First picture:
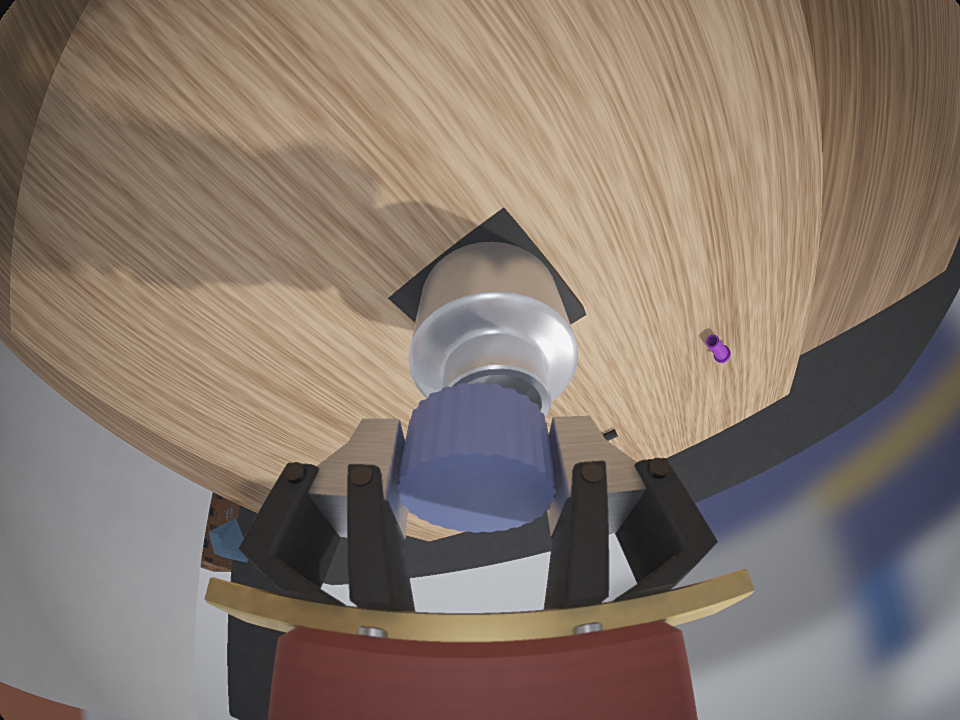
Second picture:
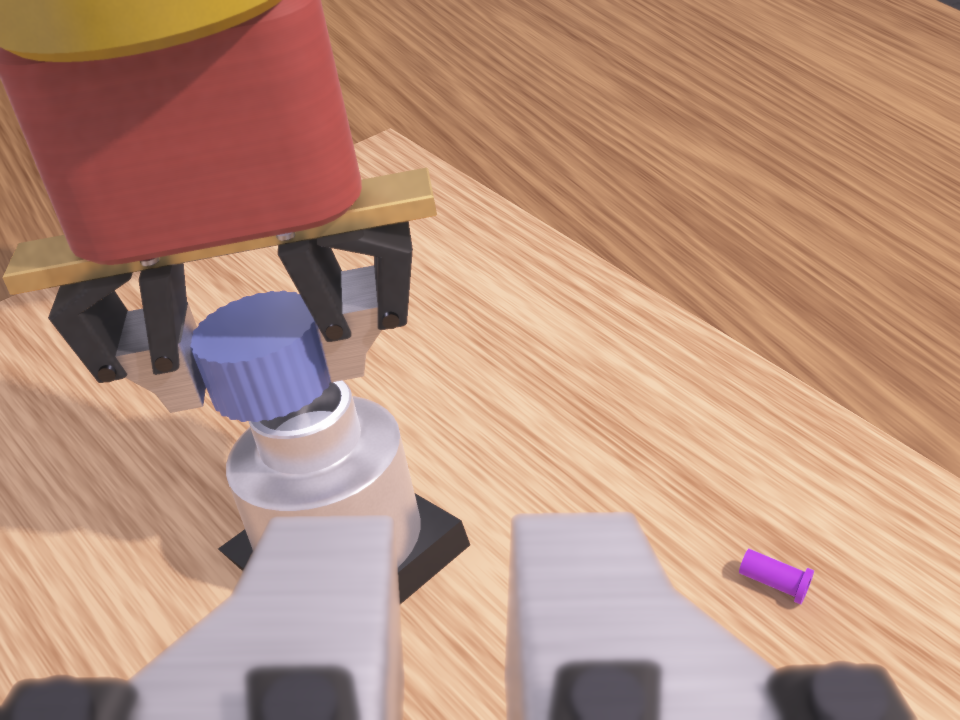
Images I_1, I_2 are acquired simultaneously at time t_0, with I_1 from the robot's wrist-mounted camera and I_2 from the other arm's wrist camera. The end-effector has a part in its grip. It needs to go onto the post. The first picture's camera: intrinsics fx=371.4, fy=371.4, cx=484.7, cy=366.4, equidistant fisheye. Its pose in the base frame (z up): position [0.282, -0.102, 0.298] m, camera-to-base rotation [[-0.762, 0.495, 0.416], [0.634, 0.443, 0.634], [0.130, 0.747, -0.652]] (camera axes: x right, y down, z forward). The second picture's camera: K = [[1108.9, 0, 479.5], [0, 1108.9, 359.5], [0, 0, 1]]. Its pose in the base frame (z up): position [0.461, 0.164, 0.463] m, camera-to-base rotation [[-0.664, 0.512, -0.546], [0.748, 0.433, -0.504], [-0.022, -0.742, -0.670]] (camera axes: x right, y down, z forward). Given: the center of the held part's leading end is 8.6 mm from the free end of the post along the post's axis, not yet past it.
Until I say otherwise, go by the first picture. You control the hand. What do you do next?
Shift the part 5.2 mm to the right. Then guide it straight on.
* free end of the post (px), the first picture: (496, 408)
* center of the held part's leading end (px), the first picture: (477, 433)
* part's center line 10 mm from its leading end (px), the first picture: (476, 465)
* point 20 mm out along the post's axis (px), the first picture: (500, 470)
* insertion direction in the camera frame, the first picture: [-0.03, -0.66, 0.75]
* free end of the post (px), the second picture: (299, 403)
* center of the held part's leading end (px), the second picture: (273, 382)
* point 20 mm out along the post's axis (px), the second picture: (282, 346)
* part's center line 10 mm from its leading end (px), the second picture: (263, 354)
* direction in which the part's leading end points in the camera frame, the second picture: [0.18, 0.81, 0.55]
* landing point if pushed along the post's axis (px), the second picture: (281, 406)
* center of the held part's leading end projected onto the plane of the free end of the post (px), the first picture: (477, 408)

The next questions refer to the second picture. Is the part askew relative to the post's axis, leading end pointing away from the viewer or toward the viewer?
toward
